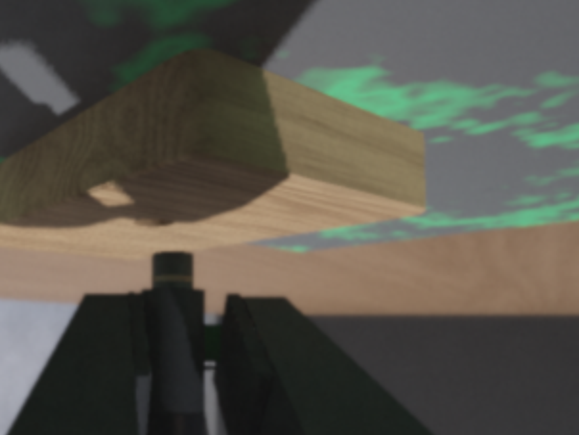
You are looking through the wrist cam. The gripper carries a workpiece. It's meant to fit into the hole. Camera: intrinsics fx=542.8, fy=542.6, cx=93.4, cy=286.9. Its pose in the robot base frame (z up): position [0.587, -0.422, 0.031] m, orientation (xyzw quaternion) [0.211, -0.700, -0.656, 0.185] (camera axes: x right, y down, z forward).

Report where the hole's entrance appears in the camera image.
(153, 223)

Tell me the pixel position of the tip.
(172, 253)

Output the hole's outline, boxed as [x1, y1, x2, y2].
[132, 219, 173, 226]

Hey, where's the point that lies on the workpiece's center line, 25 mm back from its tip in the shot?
(171, 419)

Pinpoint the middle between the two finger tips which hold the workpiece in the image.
(178, 337)

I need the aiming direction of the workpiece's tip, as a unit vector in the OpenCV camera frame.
[0.02, -1.00, 0.07]

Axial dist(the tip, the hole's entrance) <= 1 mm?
No

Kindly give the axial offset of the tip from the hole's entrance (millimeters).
7 mm

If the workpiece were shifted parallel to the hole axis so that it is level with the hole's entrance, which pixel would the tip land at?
(173, 205)

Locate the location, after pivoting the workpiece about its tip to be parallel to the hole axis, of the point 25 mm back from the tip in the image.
(171, 419)

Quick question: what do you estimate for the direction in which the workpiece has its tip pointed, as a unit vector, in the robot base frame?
[0.00, 0.00, -1.00]

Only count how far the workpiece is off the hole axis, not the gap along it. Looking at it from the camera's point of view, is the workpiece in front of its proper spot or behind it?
front

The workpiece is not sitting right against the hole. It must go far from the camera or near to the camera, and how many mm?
Far from the camera, by 14 mm.

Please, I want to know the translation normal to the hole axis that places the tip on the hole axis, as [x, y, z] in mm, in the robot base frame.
[-6.3, 12.7, 0.0]

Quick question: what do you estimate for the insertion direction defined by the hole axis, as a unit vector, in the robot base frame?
[0.00, 0.00, -1.00]

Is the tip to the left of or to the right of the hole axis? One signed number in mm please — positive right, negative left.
3

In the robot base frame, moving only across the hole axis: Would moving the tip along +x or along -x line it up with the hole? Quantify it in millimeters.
-x, 6 mm
